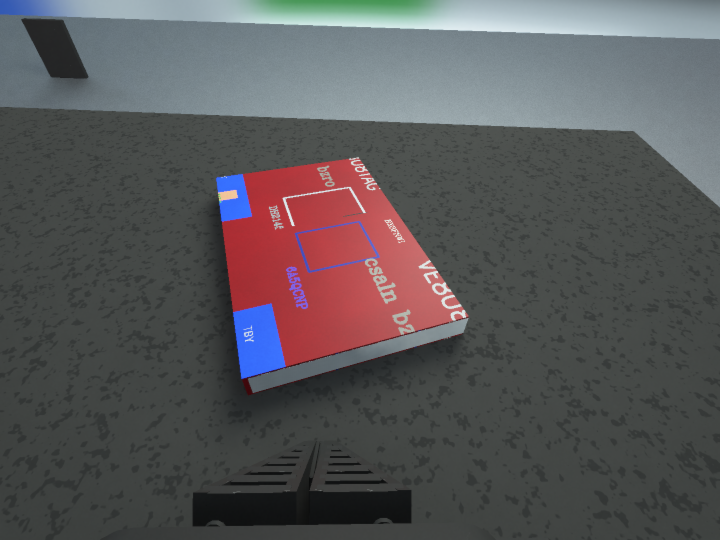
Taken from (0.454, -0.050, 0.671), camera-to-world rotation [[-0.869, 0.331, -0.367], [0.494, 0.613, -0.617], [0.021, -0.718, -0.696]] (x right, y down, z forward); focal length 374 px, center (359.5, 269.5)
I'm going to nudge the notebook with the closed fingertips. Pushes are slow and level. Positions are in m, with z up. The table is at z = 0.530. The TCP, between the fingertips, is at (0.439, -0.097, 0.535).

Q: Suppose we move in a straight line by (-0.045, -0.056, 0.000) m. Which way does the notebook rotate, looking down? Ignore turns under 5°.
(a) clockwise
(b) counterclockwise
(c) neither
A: b

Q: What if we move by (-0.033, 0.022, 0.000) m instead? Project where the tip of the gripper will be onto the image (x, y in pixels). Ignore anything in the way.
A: (434, 464)

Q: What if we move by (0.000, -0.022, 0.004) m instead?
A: (294, 396)

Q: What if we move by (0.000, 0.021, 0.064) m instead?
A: (350, 433)
